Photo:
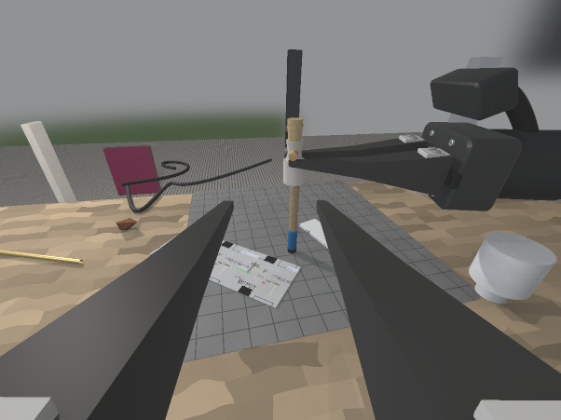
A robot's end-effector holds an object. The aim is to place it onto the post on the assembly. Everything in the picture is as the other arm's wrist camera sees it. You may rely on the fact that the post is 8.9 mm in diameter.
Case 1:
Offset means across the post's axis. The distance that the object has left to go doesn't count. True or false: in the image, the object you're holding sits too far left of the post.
True

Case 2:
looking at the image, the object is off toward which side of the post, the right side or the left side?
the left side

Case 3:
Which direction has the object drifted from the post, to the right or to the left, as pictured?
It has drifted to the left.
